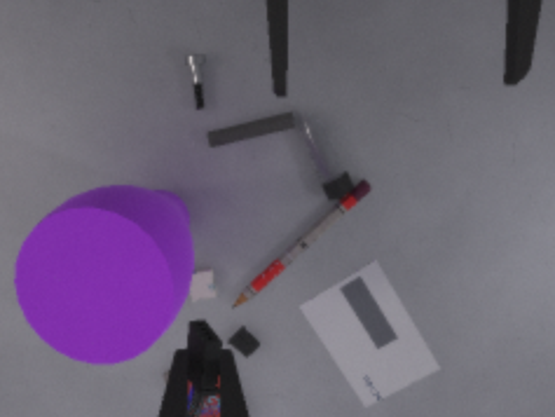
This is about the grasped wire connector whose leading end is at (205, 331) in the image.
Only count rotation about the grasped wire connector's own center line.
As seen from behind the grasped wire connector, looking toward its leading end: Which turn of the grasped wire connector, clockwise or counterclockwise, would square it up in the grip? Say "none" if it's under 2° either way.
counterclockwise

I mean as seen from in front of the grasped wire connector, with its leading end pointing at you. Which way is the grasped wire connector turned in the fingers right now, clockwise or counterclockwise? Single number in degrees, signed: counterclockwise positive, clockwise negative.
21
